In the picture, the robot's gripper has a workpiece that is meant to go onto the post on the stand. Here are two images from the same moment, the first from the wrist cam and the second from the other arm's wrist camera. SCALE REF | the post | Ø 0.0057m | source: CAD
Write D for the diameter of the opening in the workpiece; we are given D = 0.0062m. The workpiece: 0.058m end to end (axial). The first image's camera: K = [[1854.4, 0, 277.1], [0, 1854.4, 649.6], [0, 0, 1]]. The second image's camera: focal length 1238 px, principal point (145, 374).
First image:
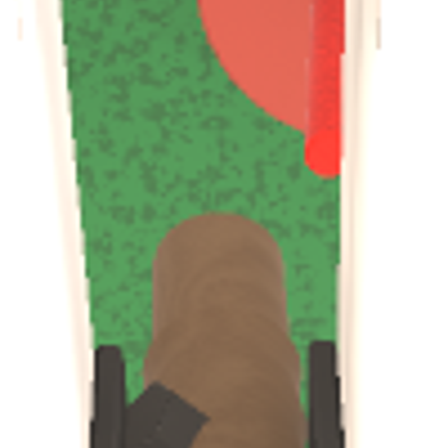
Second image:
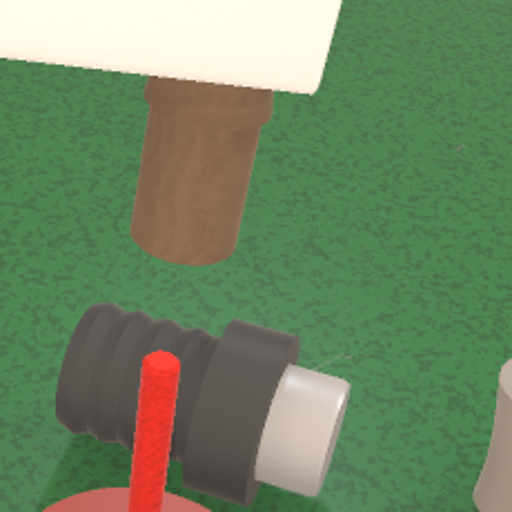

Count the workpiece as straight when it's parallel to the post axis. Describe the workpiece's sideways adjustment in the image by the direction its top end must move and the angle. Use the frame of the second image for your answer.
Left, 3°
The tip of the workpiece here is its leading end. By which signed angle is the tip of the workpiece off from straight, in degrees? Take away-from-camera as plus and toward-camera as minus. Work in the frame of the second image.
-5°
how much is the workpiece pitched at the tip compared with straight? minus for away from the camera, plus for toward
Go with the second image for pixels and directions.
+5°
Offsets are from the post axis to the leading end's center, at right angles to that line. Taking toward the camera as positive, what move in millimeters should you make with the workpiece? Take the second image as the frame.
-11.2 mm
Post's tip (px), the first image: (328, 156)
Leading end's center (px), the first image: (218, 268)
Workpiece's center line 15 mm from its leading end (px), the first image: (221, 353)
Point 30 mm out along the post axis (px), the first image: (326, 286)
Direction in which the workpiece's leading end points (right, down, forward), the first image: [-0.04, -0.70, 0.71]
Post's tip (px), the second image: (161, 360)
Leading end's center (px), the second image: (182, 239)
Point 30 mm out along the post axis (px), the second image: (182, 185)
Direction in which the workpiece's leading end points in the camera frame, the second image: [-0.15, 0.81, 0.57]
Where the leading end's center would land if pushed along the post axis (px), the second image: (161, 410)
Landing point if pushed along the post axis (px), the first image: (231, 144)
